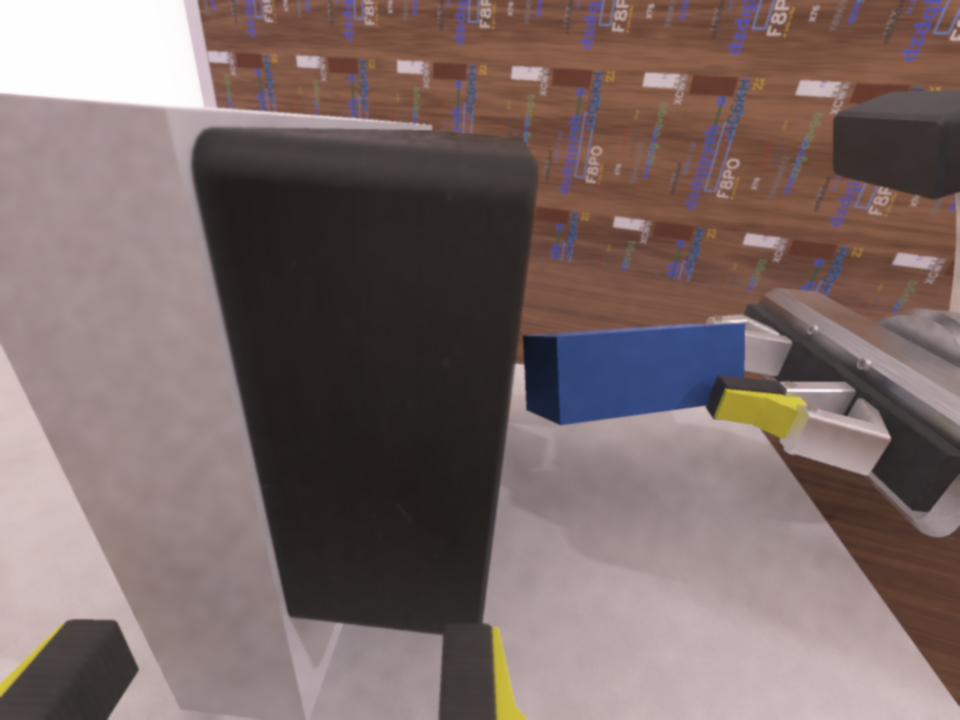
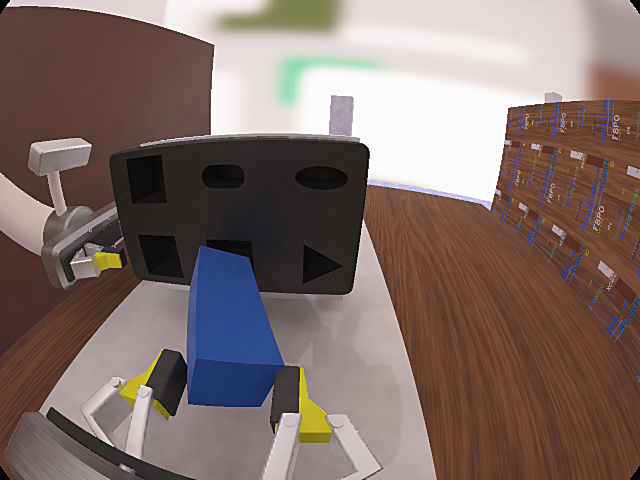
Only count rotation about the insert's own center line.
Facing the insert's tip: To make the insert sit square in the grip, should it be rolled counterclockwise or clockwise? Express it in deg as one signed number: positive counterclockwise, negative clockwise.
-23
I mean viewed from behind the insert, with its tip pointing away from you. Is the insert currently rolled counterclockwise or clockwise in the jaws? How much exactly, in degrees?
Clockwise, 23 degrees
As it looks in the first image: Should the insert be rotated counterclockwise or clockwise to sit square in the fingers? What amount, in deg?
Clockwise, 23 degrees
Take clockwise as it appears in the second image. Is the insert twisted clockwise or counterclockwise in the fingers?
Clockwise
